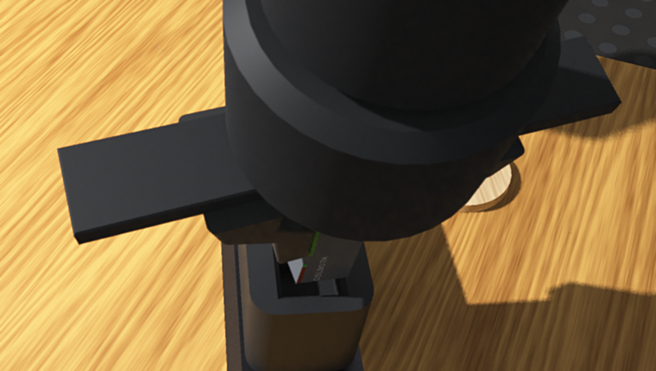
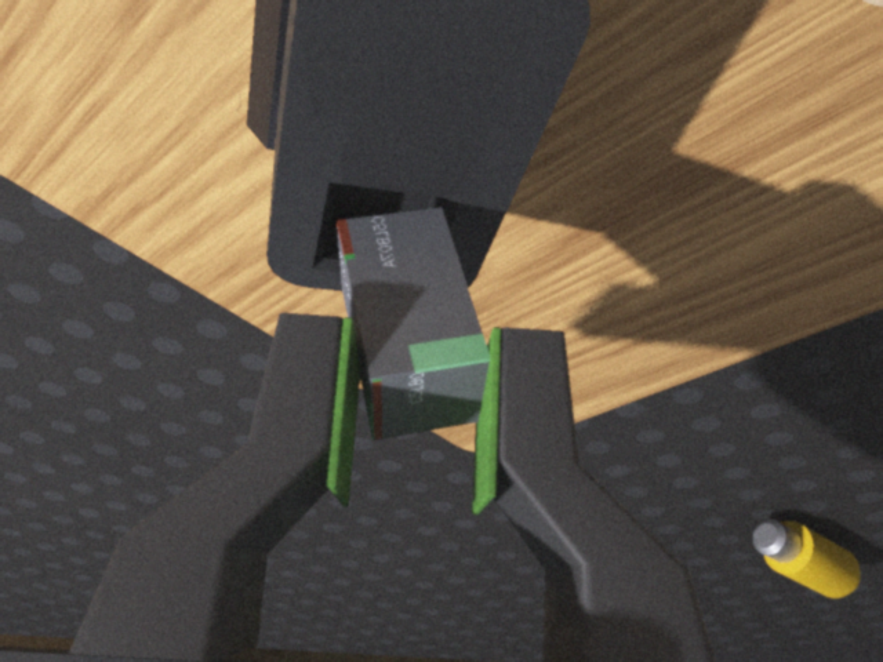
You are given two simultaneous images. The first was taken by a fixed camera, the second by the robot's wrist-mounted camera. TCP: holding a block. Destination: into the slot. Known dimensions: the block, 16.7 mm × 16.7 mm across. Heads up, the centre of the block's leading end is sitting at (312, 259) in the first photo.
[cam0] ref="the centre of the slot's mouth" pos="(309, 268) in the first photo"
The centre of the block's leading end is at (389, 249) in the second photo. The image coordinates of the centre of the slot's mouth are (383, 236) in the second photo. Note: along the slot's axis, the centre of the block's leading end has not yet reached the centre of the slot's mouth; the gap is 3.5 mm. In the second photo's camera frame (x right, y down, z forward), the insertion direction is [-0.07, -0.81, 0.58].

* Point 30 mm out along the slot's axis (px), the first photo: (320, 203)
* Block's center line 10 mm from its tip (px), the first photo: (321, 237)
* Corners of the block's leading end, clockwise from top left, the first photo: (279, 241), (328, 236), (347, 277), (295, 284)
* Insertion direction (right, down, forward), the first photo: [-0.12, 0.68, 0.73]
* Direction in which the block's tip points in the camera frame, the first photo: [-0.26, 0.71, 0.65]
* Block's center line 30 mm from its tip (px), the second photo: (428, 400)
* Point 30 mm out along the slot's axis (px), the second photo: (388, 389)
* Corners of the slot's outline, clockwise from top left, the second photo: (337, 190), (449, 205), (423, 276), (322, 264)
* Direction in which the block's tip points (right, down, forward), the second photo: [-0.23, -0.78, 0.58]
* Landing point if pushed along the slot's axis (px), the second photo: (389, 233)
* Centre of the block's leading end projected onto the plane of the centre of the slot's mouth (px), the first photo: (311, 266)

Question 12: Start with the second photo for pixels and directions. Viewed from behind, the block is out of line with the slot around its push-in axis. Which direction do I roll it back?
Clockwise

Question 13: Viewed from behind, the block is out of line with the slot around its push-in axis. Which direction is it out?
Counterclockwise

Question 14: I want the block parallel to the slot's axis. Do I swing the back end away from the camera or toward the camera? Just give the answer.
Away

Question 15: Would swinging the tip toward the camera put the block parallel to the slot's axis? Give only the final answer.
Yes

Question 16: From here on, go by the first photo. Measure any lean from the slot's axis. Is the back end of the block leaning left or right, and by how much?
Right, 7.2°
